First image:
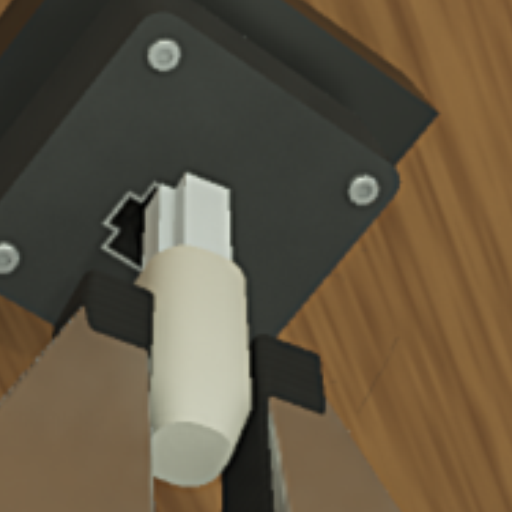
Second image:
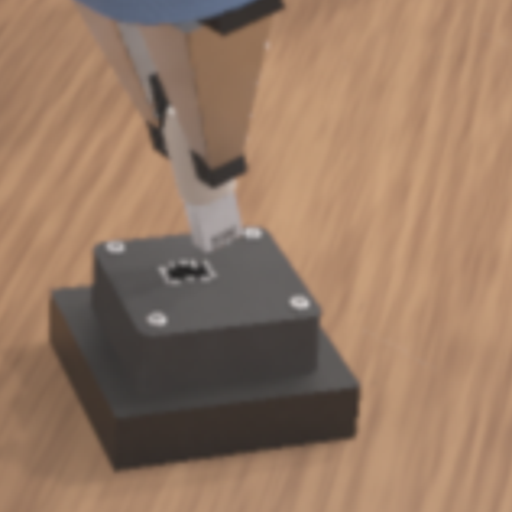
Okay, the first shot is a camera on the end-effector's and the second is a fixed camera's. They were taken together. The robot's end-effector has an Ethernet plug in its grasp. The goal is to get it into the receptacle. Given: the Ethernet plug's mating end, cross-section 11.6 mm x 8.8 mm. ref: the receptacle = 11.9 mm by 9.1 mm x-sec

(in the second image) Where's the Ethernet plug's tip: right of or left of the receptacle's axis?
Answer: Right
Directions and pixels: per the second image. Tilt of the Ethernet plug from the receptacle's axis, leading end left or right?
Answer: Right
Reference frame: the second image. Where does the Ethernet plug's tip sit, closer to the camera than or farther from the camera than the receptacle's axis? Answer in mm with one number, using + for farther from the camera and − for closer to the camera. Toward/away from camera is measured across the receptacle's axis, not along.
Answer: 3.8
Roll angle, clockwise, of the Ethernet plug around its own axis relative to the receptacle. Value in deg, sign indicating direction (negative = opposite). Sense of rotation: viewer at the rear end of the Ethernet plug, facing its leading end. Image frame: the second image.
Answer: -14
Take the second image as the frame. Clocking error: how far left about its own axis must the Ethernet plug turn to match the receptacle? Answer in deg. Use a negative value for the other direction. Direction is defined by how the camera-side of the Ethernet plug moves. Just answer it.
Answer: 14
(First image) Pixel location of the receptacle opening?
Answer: [148, 227]
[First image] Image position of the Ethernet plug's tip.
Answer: [188, 209]
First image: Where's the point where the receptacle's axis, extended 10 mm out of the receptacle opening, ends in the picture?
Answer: [159, 265]
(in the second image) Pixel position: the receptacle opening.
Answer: [187, 272]
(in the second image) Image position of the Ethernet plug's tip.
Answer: [218, 239]
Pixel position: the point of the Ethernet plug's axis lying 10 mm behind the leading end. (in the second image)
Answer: [211, 207]
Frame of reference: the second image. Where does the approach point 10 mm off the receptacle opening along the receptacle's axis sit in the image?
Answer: [189, 239]
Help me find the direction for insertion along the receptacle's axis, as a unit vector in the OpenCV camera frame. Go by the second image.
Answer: [-0.11, 0.87, 0.48]
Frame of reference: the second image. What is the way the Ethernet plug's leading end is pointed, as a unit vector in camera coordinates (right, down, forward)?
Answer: [0.14, 0.84, 0.53]
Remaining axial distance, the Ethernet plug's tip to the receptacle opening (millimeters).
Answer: 8.4 mm
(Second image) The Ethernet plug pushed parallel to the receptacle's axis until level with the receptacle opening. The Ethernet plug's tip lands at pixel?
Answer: [217, 267]
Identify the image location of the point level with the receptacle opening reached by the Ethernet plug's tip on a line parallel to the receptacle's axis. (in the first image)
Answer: [178, 180]
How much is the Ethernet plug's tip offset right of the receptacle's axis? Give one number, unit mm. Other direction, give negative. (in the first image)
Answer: 6.3
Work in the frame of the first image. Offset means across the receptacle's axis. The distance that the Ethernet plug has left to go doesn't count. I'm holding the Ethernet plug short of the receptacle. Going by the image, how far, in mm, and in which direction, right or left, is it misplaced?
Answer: 6.3 mm, right
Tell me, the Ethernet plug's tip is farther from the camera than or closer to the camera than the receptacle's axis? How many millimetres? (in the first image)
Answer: 5.9 mm closer
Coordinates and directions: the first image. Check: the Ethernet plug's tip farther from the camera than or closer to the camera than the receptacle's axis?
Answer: Closer
